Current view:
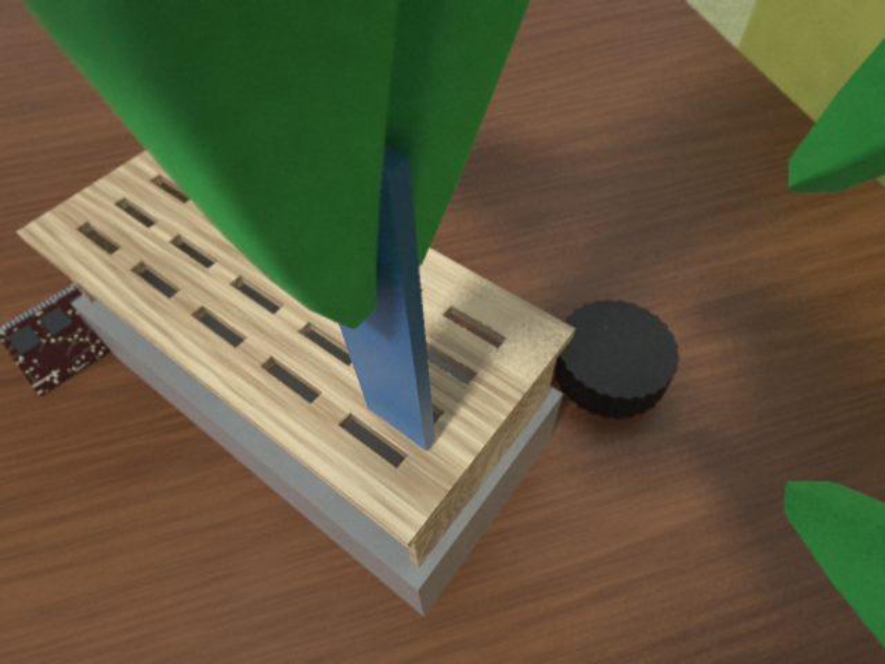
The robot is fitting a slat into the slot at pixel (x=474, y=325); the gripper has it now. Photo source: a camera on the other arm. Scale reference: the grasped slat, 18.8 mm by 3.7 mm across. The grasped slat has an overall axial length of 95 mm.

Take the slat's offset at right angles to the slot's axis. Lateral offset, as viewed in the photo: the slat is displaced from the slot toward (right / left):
Left
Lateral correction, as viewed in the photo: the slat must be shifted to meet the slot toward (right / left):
Right
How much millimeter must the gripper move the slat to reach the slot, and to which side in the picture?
20.8 mm to the right
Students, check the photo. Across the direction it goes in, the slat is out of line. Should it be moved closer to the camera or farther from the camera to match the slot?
Farther
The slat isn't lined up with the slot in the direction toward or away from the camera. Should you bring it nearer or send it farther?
Farther
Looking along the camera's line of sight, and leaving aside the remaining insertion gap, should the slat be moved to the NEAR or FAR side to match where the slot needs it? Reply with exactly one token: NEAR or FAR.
FAR
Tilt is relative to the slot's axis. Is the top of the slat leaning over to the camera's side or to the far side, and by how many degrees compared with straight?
To the camera's side, 6 degrees.
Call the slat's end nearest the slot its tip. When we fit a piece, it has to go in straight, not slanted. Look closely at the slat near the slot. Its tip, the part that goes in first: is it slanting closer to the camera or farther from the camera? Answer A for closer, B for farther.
B
